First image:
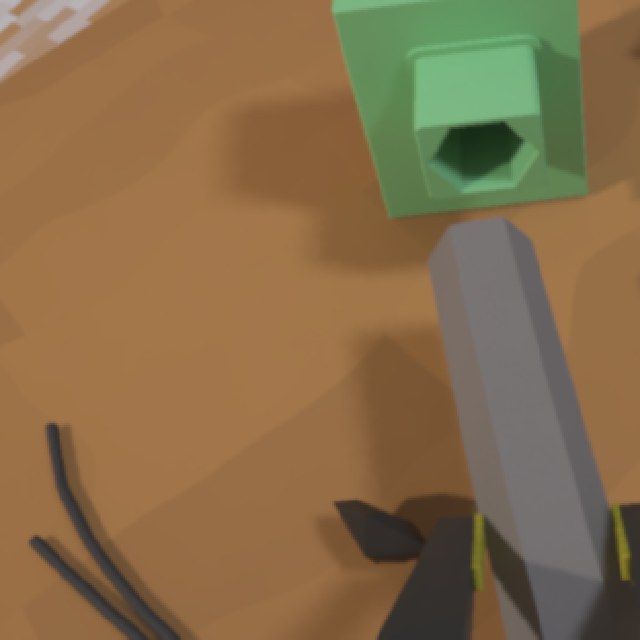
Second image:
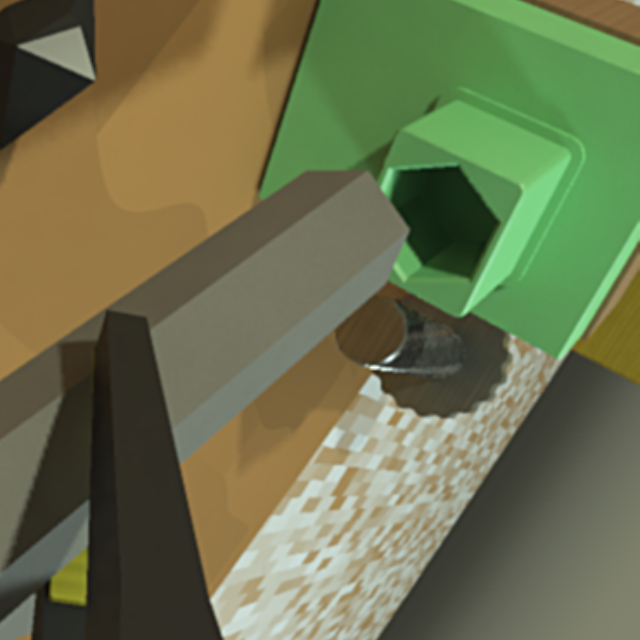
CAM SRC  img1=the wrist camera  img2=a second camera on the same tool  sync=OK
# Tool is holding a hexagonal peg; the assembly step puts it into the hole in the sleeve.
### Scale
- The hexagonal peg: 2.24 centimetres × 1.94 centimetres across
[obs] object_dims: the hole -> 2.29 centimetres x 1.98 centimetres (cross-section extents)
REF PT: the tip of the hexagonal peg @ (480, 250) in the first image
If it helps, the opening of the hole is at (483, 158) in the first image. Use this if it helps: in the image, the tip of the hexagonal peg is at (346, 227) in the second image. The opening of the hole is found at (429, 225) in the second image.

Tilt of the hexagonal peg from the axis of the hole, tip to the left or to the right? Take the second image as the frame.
right
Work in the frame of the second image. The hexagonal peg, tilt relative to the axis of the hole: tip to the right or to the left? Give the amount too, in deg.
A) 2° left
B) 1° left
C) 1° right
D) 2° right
D
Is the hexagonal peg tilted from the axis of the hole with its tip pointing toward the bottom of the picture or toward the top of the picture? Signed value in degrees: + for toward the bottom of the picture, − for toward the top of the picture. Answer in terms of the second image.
-7
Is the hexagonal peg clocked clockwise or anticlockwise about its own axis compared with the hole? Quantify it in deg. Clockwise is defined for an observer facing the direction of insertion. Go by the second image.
clockwise, 2°
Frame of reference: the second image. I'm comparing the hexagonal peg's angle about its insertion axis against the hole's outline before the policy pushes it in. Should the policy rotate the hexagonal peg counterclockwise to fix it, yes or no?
Yes.
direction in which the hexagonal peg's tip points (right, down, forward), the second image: [0.66, -0.48, 0.58]
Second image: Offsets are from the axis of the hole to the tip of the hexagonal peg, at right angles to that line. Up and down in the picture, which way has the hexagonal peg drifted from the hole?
Up
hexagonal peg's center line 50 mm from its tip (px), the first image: (531, 461)
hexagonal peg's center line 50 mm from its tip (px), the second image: (151, 378)
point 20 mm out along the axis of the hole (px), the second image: (377, 262)
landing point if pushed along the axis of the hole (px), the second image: (399, 193)
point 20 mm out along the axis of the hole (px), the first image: (488, 229)
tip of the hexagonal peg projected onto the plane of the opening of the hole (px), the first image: (475, 181)
